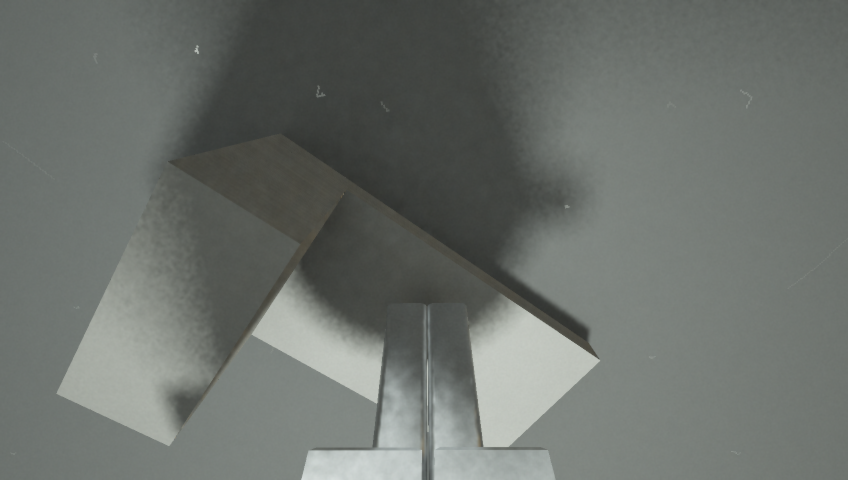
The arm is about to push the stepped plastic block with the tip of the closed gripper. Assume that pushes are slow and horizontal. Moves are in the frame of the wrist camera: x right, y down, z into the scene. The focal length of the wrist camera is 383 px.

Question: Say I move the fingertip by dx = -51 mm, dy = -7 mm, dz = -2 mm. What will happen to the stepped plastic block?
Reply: It slides along with almost no turn.
